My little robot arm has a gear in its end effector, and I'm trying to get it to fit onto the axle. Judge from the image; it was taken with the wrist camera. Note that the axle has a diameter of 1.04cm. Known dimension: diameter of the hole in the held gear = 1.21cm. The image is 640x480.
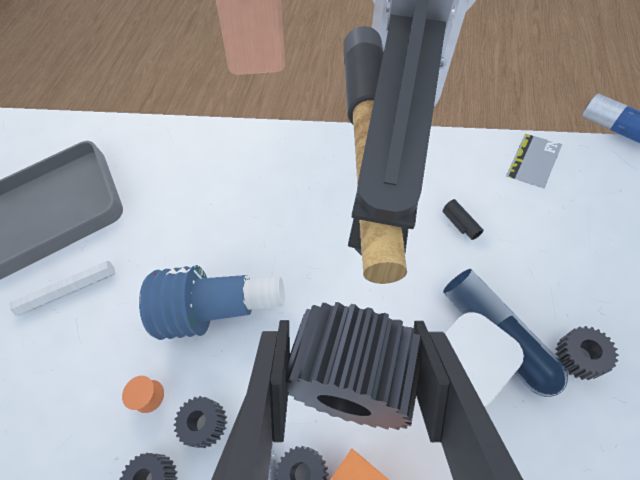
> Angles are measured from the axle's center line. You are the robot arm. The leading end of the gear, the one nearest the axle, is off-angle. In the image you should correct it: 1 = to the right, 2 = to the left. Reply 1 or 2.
2
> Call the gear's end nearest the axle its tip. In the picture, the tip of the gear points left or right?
right
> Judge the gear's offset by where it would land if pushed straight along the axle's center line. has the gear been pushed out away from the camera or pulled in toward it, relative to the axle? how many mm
pushed out away from the camera, 7 mm
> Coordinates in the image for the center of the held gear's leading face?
(361, 333)
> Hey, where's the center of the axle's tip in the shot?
(385, 273)
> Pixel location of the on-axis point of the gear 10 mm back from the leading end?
(351, 374)
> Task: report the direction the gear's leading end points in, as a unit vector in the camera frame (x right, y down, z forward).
[0.28, -0.80, 0.53]
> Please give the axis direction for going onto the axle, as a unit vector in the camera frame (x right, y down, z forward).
[0.00, -0.83, 0.56]
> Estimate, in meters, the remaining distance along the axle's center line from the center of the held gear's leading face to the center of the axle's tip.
0.012 m
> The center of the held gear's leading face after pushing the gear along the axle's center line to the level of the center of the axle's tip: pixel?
(359, 288)
